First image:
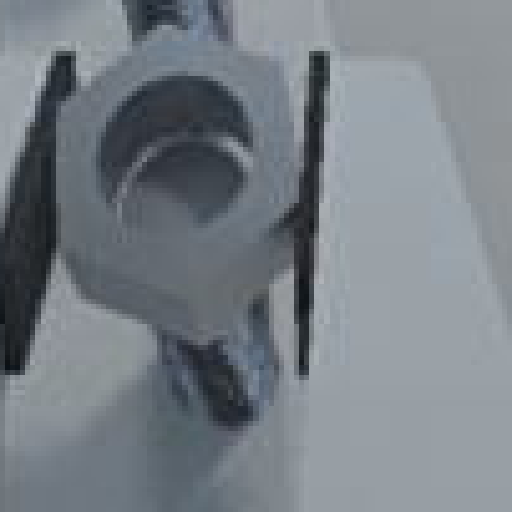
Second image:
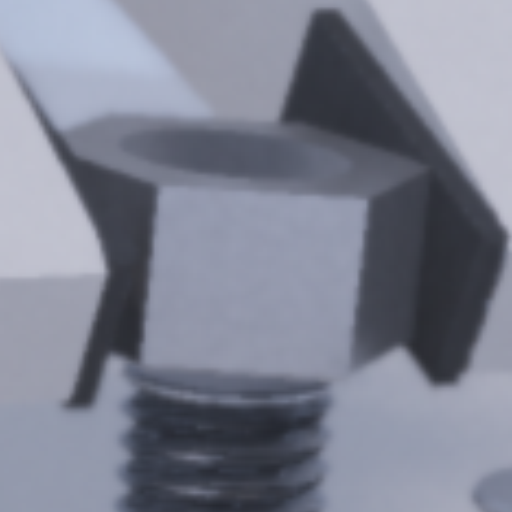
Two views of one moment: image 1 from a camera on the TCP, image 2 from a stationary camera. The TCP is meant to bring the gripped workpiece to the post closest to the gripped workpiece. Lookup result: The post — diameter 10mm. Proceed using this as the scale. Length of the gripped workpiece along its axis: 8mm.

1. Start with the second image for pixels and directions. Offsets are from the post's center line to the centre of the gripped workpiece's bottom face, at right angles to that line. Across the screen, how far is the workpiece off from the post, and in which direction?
0.7 mm to the left
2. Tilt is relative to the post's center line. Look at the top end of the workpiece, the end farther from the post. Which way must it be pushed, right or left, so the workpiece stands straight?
Left
